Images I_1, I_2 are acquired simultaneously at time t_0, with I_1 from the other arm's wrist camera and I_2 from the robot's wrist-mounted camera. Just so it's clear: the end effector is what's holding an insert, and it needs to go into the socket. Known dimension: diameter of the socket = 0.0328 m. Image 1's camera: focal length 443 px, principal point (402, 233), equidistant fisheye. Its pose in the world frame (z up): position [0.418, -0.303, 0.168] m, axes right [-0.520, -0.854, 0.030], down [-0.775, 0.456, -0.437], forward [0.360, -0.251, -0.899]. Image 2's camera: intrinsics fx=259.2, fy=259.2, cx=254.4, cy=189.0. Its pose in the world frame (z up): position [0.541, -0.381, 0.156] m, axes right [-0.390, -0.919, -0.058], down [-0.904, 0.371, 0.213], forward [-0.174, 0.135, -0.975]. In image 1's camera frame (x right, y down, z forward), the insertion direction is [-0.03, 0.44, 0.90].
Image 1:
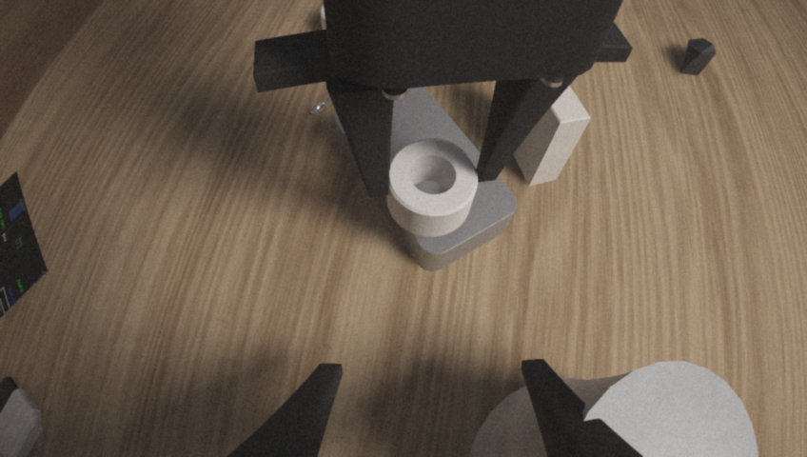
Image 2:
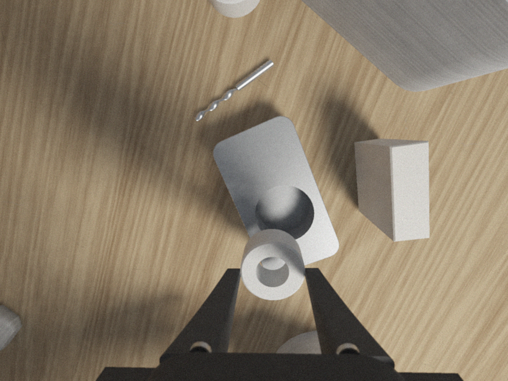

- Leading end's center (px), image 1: (429, 198)
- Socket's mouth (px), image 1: (434, 169)
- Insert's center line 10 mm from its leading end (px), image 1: (431, 184)
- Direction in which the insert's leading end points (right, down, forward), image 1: [-0.03, 0.44, 0.90]
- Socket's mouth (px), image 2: (284, 214)
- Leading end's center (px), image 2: (272, 256)
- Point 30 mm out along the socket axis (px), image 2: (288, 234)
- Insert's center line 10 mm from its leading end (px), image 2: (272, 265)
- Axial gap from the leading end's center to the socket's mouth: 11.0 mm
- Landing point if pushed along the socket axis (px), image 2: (272, 247)
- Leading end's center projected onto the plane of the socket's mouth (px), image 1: (426, 213)

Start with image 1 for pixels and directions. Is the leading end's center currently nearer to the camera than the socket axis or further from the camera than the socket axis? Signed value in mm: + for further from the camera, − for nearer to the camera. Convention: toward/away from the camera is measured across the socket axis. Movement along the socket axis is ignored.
-21.0

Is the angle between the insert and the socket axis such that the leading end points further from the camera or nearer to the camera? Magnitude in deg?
0 deg

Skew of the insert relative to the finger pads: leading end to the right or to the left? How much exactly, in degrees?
0 deg
